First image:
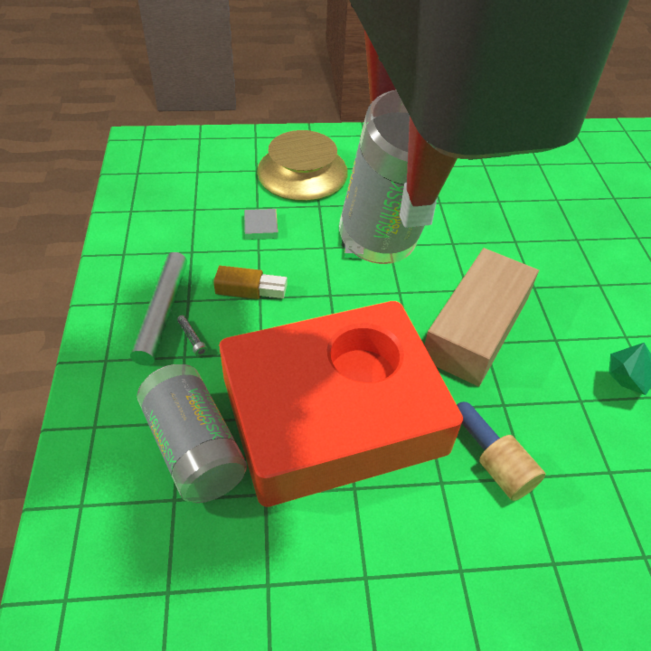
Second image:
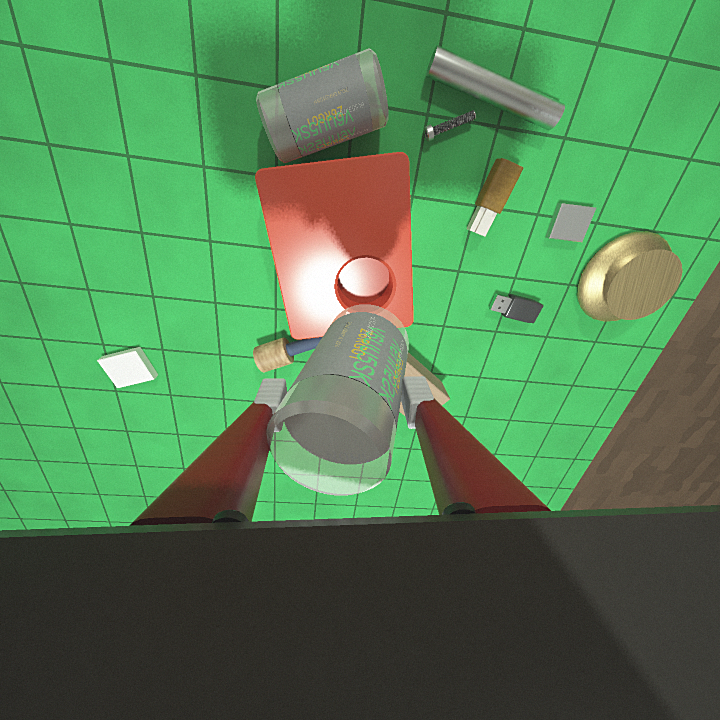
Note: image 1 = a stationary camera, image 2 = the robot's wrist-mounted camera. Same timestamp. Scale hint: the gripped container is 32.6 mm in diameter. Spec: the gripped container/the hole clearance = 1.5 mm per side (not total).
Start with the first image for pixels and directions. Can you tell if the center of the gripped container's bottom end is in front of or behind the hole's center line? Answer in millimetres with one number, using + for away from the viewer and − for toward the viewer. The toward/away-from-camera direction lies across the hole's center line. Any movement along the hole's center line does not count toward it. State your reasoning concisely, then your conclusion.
The first image: leading end at (377, 233), hole at (365, 351)
The second image: leading end at (368, 340), hole at (365, 287)
Let g be the gap along the axis, d the offset away from the first image's camera, and s the offset to the right in the first image
s ≈ -1.3 mm
In the first image it looks 48.8 mm out along the axis: 0.63 g + 0.78 d = 48.8
In the second image it looks -3.1 mm across the axis (right is positive): 0.85 d - 0.53 s = -3.1
Solving: g = 83.0 mm, d = -4.5 mm
Answer: -4.5
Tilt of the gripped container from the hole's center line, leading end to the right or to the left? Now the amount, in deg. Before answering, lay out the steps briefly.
Leading end at (377, 233)
30 mm back along its center line: (394, 185)
If it were straight, that would be at (385, 171)
The difference has a component of 10.2 px to the right
At about 2.7 px/mm, that's 10.2 / 2.7 = 3.8 mm
Its rear end leans asin(3.8 / 30) = 7° that way, so its leading end points to the left
Answer: 7° left
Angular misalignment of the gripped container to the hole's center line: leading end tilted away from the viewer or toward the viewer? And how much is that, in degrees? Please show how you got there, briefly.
Leading end at (377, 233)
30 mm back along its center line: (394, 185)
If it were straight, that would be at (385, 171)
The difference has a component of 10.3 px toward the viewer
At about 1.63 px/mm, that's 10.3 / 1.63 = 6.3 mm
Its rear end leans asin(6.3 / 30) = 12° that way, so its leading end points away from the viewer
Answer: 12° away
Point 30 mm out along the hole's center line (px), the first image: (370, 312)
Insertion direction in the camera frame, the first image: [-0.03, 0.65, 0.76]
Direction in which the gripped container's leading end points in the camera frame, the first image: [-0.13, 0.46, 0.88]
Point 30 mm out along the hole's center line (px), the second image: (368, 302)
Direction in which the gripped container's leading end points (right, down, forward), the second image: [0.20, -0.51, 0.84]
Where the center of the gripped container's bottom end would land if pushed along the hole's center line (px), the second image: (359, 282)
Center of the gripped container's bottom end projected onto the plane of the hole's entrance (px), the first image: (362, 358)
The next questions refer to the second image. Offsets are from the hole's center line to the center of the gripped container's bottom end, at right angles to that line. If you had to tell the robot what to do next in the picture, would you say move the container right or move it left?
I'd say move it right.
